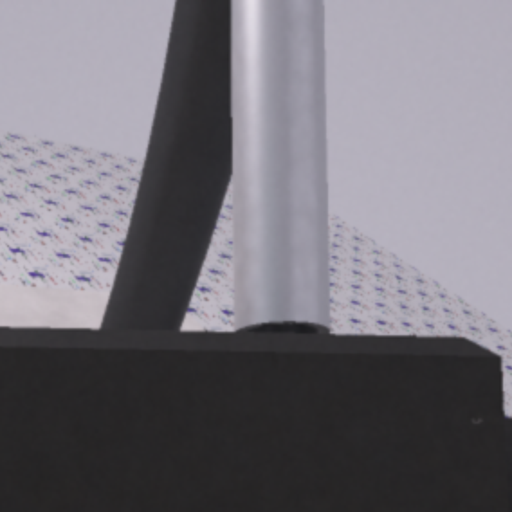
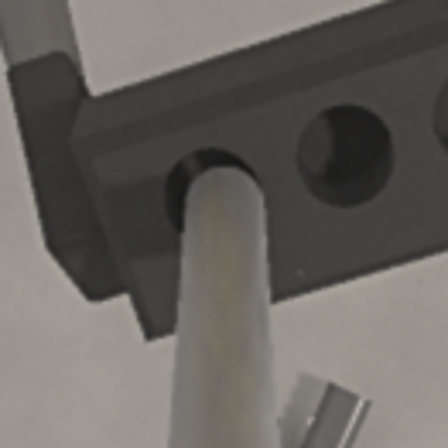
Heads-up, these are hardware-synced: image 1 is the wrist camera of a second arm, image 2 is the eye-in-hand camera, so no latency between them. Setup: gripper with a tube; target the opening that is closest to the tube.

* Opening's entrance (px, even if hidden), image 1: (297, 354)
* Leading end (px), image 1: (281, 333)
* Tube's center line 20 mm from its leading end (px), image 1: (279, 155)
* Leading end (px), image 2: (225, 207)
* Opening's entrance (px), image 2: (212, 199)
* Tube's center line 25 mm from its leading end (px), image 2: (224, 276)
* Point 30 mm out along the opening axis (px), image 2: (210, 279)
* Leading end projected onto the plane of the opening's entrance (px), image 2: (225, 201)
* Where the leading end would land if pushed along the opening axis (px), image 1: (281, 355)

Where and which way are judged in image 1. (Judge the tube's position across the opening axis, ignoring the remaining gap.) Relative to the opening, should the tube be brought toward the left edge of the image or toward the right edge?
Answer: It should be brought toward the right edge.

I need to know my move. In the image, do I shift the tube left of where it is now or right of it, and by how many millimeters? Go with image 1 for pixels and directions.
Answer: Right of it, 2 mm

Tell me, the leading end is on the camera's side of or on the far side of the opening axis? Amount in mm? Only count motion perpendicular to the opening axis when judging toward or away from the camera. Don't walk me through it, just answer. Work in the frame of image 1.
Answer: 0 mm
